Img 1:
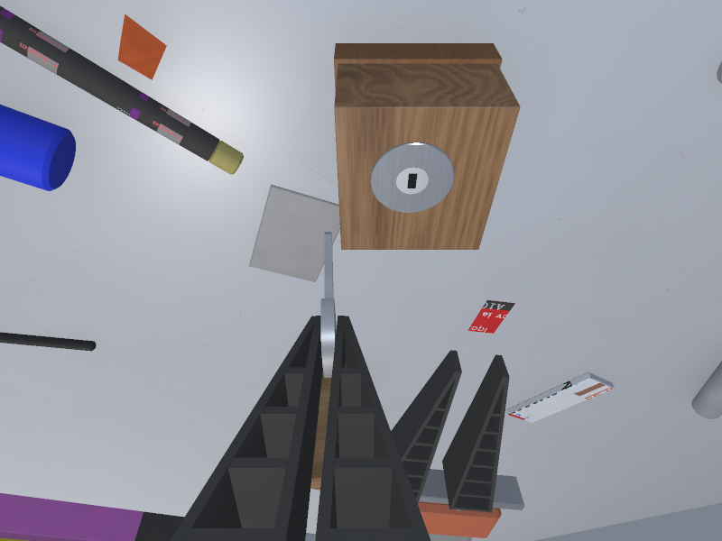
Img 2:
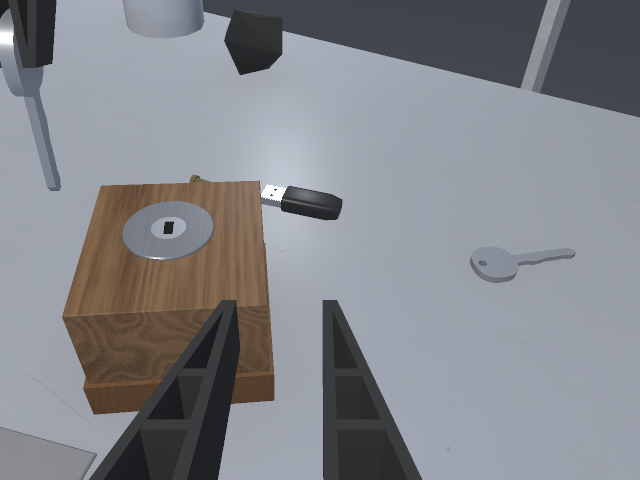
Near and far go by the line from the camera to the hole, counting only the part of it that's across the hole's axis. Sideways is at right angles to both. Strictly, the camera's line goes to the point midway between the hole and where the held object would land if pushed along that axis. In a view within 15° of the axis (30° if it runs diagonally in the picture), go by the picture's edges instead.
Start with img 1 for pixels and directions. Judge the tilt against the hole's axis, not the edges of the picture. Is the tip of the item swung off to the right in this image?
No.
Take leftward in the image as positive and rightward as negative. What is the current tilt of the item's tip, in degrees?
4°
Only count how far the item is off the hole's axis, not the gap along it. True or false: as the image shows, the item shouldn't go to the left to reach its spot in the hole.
True
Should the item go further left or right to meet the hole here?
right
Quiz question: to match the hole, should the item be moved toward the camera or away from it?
Toward it
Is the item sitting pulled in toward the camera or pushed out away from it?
Pushed out away from the camera, 4.9 mm.
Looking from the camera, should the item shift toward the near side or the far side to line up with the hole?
Near side
